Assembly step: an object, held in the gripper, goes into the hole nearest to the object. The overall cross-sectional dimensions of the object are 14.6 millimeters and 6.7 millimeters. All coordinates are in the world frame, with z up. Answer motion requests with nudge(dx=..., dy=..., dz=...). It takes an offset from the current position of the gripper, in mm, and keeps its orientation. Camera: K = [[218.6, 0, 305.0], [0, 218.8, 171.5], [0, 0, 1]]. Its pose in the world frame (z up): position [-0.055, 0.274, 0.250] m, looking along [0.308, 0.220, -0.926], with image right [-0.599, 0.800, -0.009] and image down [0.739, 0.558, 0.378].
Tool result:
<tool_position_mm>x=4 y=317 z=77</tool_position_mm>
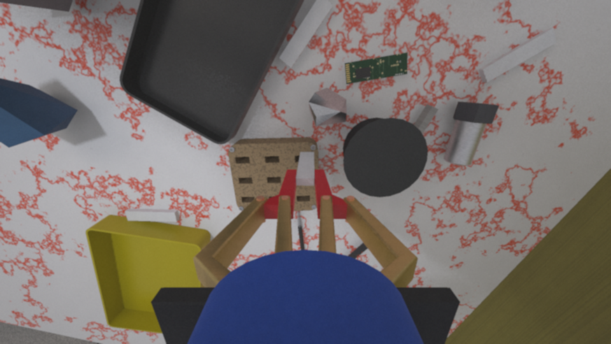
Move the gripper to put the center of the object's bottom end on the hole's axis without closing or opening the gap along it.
nudge(dx=8, dy=-2, dz=0)
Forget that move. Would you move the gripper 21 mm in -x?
nudge(dx=-21, dy=0, dz=0)
